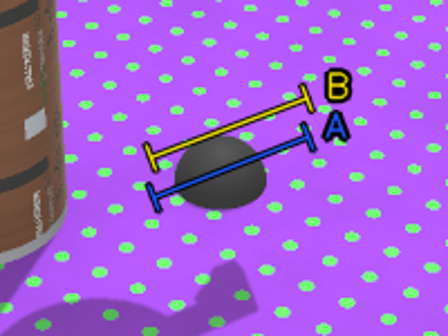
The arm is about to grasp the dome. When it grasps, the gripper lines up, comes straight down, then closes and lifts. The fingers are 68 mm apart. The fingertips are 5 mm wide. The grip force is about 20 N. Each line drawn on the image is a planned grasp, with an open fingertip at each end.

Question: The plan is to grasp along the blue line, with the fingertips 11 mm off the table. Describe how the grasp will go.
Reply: It slips out of the fingers as they lift.
